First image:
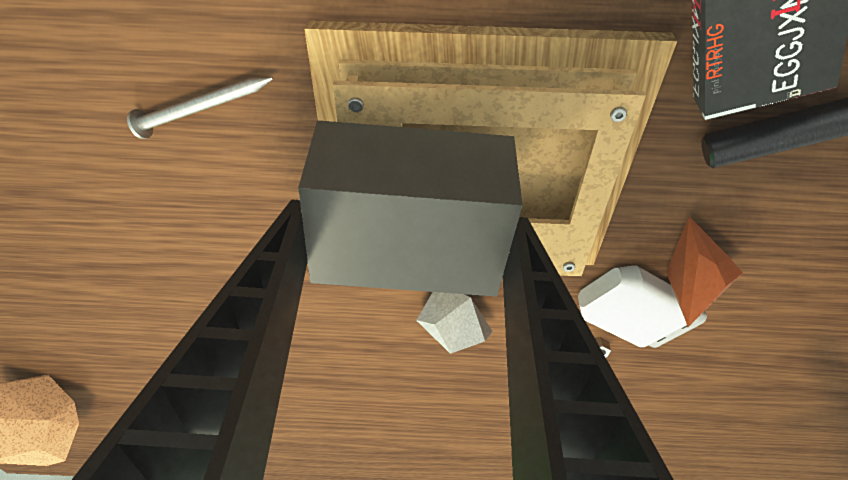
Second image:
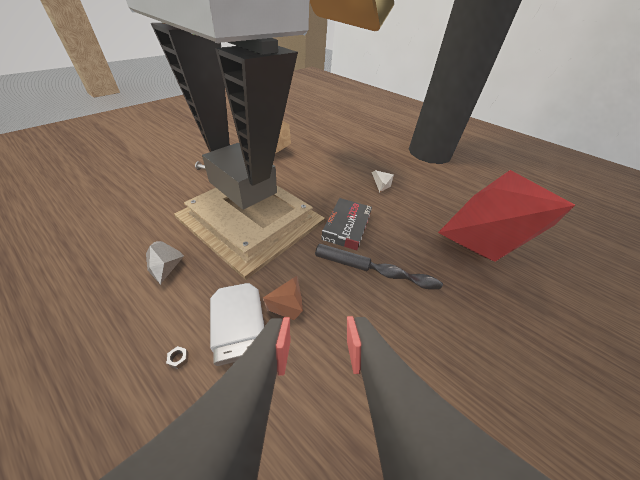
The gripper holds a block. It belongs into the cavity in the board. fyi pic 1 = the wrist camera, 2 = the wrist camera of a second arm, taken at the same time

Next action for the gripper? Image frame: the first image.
Roll the block 3.1 deg counterclockwise, as seen from its rear end. Shift the block 23 mm right and 3 mm away from the camera. Then slide it straight in.
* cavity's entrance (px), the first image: (492, 177)
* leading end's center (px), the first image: (412, 178)
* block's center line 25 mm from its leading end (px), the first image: (407, 243)
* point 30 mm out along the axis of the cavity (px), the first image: (498, 255)
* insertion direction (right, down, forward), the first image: [0.04, -0.73, 0.68]
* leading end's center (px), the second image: (242, 187)
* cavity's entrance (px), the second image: (259, 203)
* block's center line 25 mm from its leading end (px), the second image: (238, 162)
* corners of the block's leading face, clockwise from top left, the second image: (209, 182), (242, 168), (277, 193), (243, 210)
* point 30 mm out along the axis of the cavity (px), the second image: (255, 172)
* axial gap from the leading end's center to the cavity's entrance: 4 mm
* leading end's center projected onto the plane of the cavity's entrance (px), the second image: (243, 190)
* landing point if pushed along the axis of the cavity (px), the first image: (413, 170)
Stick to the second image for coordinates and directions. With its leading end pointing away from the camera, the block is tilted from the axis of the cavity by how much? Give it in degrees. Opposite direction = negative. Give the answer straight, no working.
0.0
